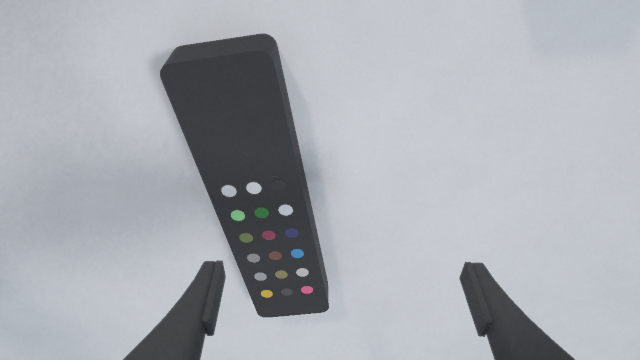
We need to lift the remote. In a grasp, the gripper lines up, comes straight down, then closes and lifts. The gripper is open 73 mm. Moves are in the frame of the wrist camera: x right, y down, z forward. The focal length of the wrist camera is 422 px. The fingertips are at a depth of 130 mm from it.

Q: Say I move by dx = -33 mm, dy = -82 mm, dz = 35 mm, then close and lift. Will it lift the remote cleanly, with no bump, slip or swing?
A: No.

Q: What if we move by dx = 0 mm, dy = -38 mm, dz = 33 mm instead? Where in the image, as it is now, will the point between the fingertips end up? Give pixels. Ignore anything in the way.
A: (338, 151)

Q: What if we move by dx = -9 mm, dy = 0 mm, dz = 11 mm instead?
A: (313, 261)
